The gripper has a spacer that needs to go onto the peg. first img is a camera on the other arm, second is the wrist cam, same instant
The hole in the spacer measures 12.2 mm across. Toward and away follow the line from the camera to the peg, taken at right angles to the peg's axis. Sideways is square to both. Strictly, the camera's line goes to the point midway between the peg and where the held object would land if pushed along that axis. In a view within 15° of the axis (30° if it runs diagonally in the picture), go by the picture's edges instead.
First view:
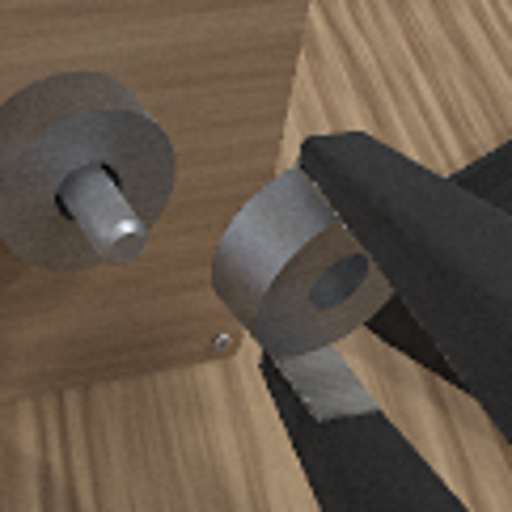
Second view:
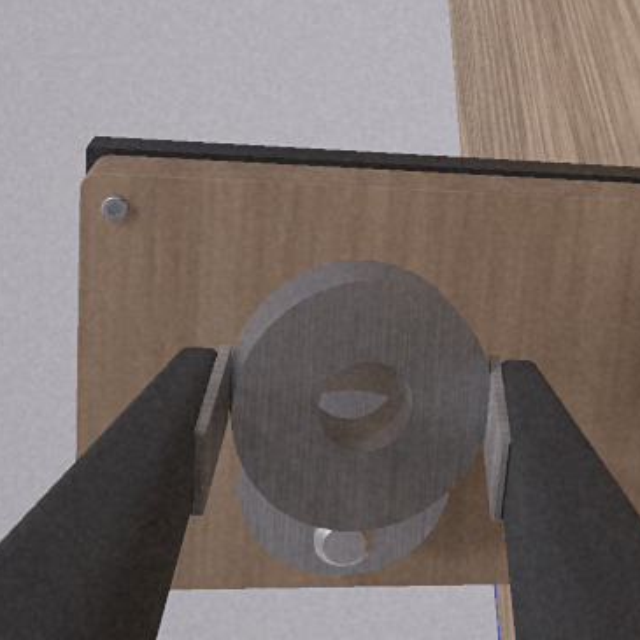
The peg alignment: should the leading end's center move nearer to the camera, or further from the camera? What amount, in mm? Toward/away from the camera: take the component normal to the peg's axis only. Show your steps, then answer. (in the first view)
The first view: leading end at (292, 231), peg at (127, 248)
The second view: leading end at (353, 376), peg at (344, 545)
Let g be the gap along the axis, d the offset away from the first view's camera, and s the offset to the right in the first view
s ≈ 23.7 mm
In the first view it looks 13.8 mm out along the axis: 0.7 g + 0.71 d - 0.04 s = 13.8
In the second view it looks -22.5 mm out along the axis: 0.55 g - 0.48 d - 0.68 s = -22.5
Solving: g = 3.5 mm, d = 17.3 mm
Final answer: 17.3 mm nearer

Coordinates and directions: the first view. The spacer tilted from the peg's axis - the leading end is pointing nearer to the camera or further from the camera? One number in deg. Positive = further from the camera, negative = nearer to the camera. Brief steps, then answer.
Leading end at (292, 231)
10 mm back along its center line: (327, 269)
If it were straight, that would be at (320, 265)
The difference has a component of 7.9 px further from the camera
At about 3.97 px/mm, that's 7.9 / 3.97 = 2.0 mm
Its tail end leans asin(2.0 / 10) = 12° that way, so its leading end points nearer to the camera
Final answer: -12

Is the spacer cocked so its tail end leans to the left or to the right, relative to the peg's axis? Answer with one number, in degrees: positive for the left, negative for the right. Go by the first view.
-3

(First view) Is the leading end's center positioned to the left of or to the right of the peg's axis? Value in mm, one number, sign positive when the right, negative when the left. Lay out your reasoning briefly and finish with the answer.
Leading end at (292, 231), peg at (127, 248)
Gap along the axis ≈ 3.5 mm
Pushed straight on, it lands at (282, 220)
Its miss has a component of 140.3 px to the right
Scale that way ≈ 5.92 px/mm
Offset = 140.3 / 5.92 = 23.7 mm
Final answer: 23.7
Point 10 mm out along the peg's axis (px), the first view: (151, 283)
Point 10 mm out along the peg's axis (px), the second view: (343, 586)
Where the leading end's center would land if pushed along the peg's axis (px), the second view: (353, 365)

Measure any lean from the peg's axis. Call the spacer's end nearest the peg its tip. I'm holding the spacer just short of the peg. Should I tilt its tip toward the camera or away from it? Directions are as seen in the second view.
Toward the camera.

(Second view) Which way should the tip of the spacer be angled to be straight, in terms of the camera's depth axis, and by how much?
Toward the camera, 9°

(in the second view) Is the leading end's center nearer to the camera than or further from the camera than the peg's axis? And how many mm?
29.4 mm nearer

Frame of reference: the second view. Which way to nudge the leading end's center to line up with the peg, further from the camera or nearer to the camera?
Further

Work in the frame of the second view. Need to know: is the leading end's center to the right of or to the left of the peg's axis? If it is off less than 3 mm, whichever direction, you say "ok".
ok
